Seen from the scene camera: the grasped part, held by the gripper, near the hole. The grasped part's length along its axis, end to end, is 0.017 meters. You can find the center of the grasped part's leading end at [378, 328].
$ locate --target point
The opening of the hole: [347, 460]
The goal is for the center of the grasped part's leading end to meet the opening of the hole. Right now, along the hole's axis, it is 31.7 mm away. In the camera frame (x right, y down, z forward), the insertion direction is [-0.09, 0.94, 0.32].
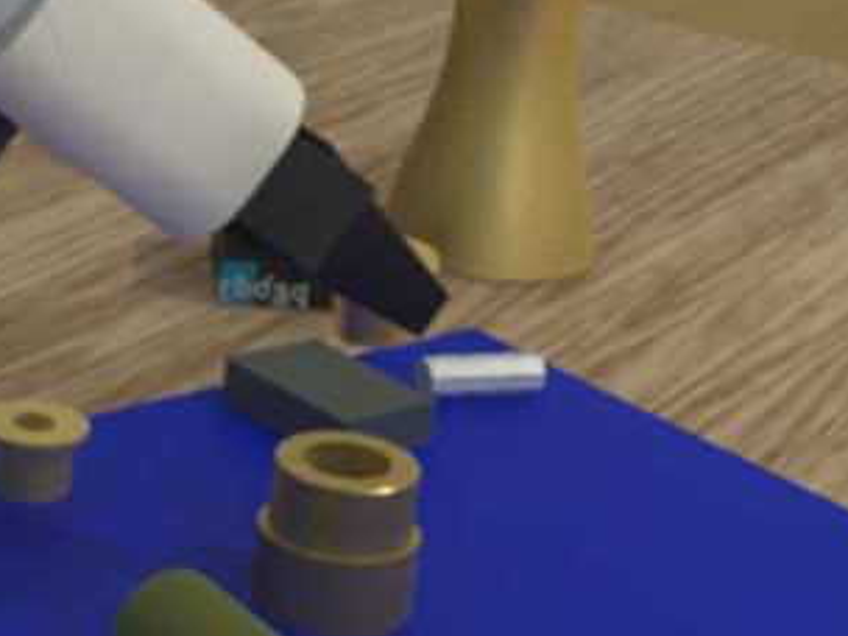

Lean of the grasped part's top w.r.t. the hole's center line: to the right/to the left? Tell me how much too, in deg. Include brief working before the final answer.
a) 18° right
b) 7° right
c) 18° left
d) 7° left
Lower end at [378, 328]
10 mm back along its center line: [378, 287]
If it were straight, that would be at [383, 286]
The difference has a component of 5.7 px to the left
At about 4.58 px/mm, that's 5.7 / 4.58 = 1.2 mm
Its top leans asin(1.2 / 10) = 7° that way, so its lower end points to the right
Answer: d
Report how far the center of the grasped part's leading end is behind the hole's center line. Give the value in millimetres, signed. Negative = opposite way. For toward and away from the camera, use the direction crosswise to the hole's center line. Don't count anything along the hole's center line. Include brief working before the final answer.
Lower end at [378, 328], hole at [347, 460]
Gap along the axis ≈ 31.7 mm
Pushed straight in, it lands at [362, 460]
Its miss has a component of 2.0 px away from the viewer
Scale that way ≈ 1.79 px/mm
Offset = 2.0 / 1.79 = 1.1 mm
Answer: +1.1
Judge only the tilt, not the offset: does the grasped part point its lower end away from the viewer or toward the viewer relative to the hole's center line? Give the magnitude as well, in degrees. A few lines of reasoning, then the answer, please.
Lower end at [378, 328]
10 mm back along its center line: [378, 287]
If it were straight, that would be at [383, 286]
The difference has a component of 1.3 px toward the viewer
At about 1.57 px/mm, that's 1.3 / 1.57 = 0.8 mm
Its top leans asin(0.8 / 10) = 5° that way, so its lower end points away from the viewer
Answer: Away, 5°
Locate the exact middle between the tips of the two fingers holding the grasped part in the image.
[392, 288]
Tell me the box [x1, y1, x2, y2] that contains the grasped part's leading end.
[333, 309, 423, 348]
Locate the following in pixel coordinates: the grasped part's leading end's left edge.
[333, 327]
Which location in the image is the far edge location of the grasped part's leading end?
[380, 309]
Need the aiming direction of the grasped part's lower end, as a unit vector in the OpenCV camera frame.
[0.05, 0.92, 0.38]
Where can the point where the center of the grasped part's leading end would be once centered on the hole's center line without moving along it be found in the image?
[363, 328]
